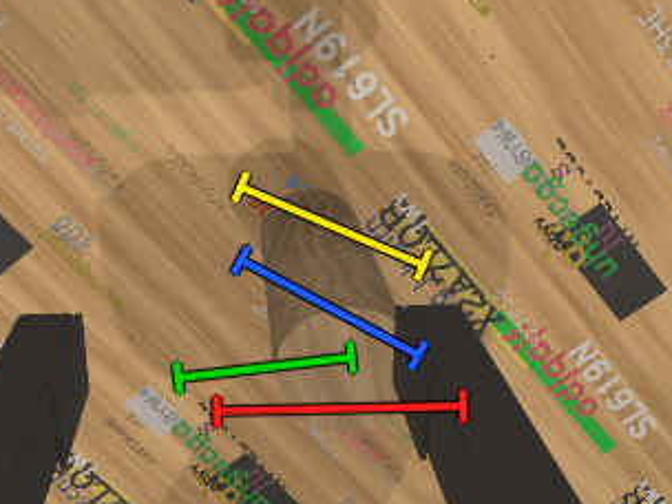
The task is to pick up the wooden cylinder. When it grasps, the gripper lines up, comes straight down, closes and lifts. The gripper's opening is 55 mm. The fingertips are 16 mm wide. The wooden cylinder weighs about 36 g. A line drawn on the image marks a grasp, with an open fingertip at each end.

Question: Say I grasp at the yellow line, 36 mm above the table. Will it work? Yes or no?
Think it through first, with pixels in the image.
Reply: Open fingertips: (240, 186) and (423, 265)
Way in: clear.
The fingers overlap it by 34 mm from their tips.
They meet a corner or a slope.
That's too steep for friction to hold.
Answer: No
